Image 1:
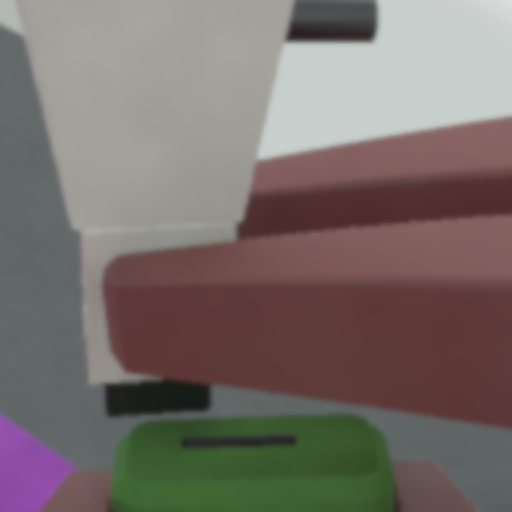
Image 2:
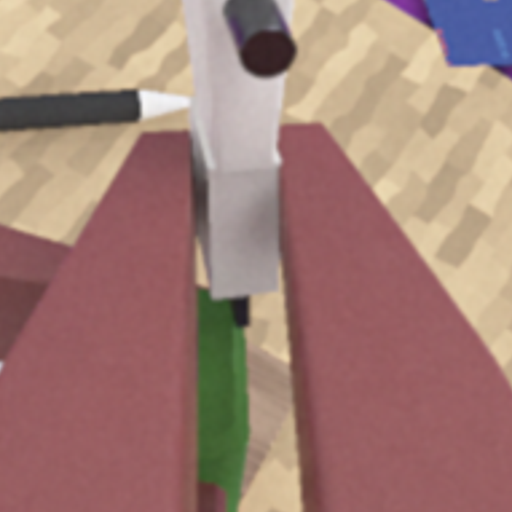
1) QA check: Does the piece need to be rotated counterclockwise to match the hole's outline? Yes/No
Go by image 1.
No

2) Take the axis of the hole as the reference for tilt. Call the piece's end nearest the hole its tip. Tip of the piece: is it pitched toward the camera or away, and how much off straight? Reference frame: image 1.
Away, 6°

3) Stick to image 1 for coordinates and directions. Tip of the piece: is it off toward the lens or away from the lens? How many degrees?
Away from the lens, 6°

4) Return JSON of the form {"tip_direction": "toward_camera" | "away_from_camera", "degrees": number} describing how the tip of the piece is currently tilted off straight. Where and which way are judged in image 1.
{"tip_direction": "away_from_camera", "degrees": 6}

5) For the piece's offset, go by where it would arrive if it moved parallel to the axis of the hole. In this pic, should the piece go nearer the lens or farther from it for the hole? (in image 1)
Nearer

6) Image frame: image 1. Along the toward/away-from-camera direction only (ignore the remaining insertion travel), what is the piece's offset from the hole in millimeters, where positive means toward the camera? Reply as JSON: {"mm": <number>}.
{"mm": -6.5}

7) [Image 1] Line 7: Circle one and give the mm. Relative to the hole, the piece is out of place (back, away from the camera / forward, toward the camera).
Back, away from the camera, 6.5 mm

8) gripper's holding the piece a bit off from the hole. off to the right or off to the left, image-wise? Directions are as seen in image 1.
to the left

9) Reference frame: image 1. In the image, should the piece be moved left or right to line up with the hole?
Right

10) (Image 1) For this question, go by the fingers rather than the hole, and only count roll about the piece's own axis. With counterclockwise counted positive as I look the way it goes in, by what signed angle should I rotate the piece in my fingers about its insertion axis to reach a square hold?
-8°

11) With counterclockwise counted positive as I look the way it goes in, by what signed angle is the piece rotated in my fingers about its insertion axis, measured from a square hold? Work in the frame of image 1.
8°

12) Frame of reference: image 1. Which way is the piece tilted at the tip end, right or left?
Left

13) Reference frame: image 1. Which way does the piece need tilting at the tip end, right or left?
Right
